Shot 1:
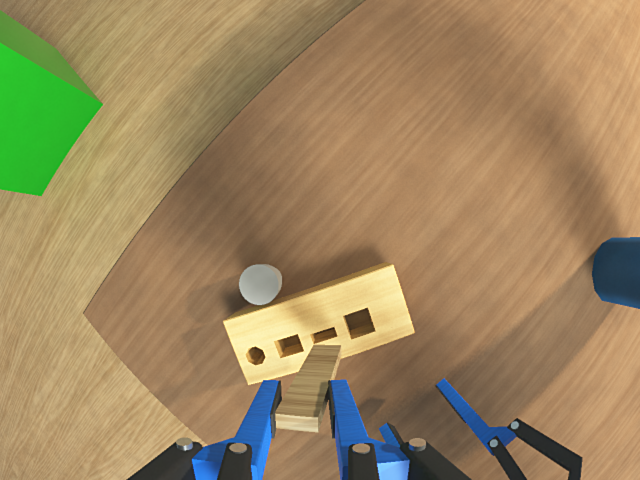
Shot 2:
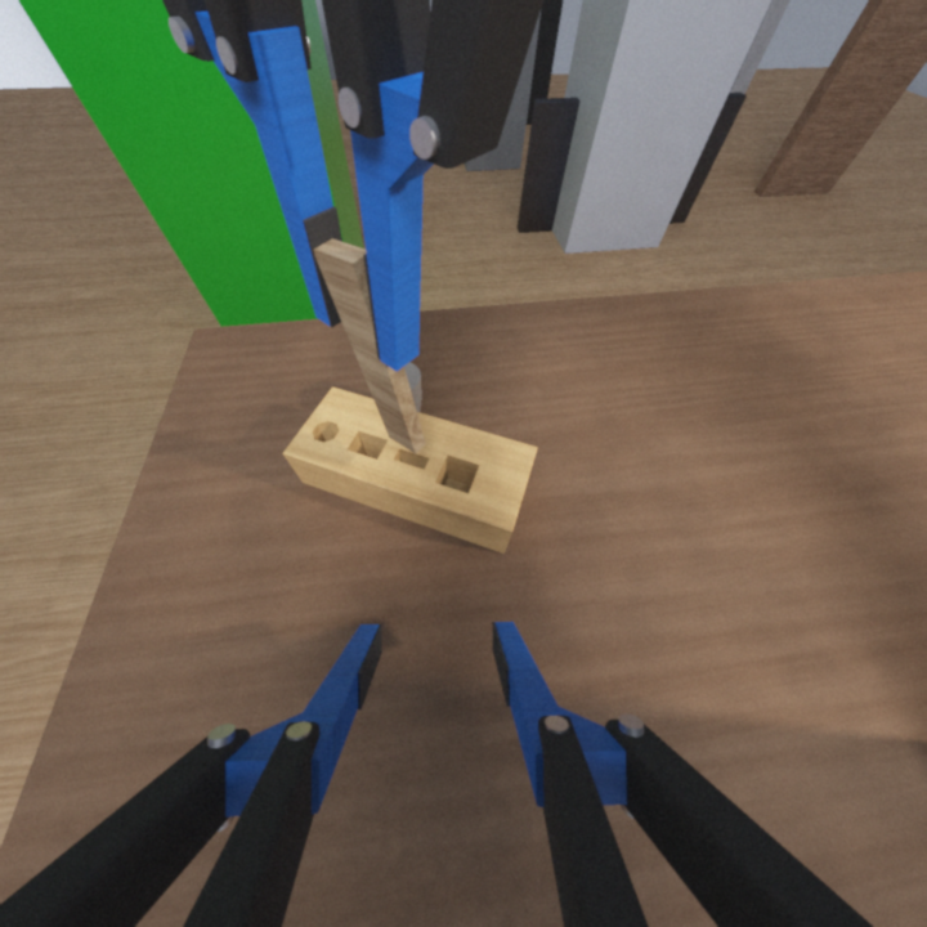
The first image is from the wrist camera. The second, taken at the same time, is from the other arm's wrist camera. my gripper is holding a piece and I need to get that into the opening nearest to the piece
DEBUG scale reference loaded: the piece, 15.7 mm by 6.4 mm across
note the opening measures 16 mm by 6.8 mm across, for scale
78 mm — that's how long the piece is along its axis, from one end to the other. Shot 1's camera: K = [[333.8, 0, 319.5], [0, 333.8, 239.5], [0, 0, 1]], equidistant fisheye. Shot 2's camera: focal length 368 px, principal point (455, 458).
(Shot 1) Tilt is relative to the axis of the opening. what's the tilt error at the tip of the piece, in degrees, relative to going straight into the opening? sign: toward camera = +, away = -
+3°
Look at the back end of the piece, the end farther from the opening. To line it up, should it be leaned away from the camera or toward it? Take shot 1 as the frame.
Toward it
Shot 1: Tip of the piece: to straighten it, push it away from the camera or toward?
Away
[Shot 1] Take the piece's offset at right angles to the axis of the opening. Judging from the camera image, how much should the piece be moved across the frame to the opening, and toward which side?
3.0 mm toward the left
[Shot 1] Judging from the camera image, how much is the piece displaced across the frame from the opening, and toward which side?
3.0 mm toward the right
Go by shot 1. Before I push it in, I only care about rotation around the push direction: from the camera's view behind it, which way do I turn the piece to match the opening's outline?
Counterclockwise
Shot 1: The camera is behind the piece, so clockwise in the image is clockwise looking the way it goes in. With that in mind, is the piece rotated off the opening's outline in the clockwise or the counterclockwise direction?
It's rotated off in the clockwise direction.
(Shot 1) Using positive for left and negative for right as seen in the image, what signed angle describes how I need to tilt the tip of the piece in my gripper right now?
7°
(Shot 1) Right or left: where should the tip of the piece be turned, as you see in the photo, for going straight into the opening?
left
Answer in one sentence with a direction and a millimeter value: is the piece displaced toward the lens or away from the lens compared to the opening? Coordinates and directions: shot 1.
It is displaced 2.7 mm away from the lens.
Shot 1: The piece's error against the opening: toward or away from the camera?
Away
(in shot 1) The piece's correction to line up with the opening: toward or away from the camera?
Toward
